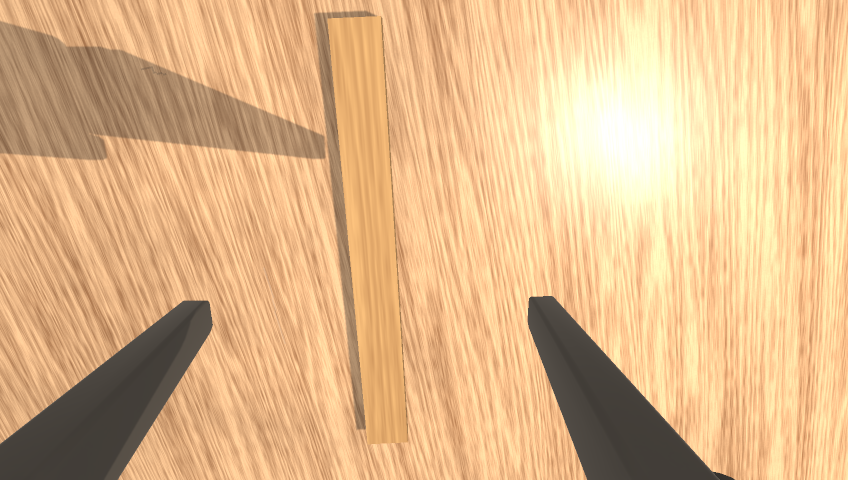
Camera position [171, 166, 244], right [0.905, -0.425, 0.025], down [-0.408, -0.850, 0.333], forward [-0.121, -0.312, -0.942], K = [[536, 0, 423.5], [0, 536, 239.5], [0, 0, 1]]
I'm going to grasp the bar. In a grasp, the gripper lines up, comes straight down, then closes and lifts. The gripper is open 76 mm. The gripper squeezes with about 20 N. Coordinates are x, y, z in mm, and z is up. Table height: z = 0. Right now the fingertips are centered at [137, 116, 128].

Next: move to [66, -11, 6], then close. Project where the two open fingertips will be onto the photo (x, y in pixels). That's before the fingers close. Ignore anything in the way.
[306, 448] and [446, 446]

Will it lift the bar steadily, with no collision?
No.
